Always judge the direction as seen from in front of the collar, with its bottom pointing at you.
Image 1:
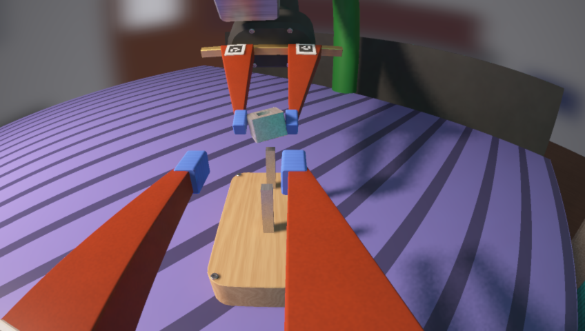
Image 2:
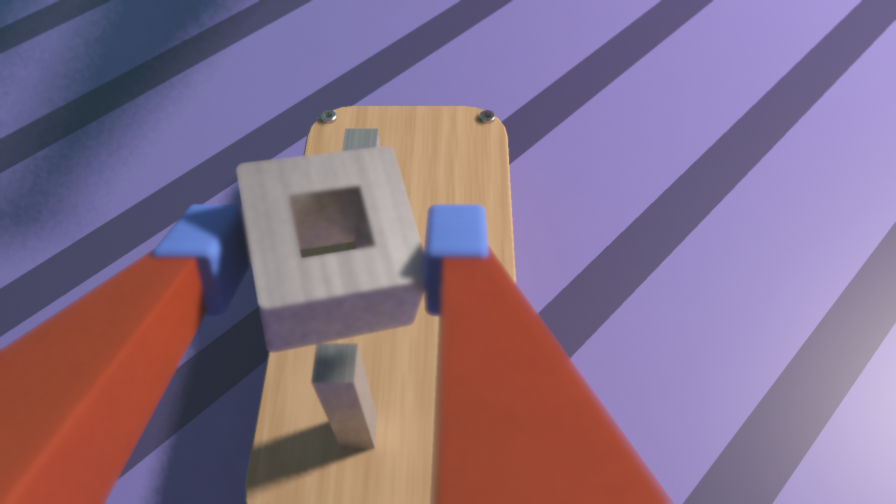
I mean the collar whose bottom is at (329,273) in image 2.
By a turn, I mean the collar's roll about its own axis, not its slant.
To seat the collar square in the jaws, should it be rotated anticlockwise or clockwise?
Anticlockwise
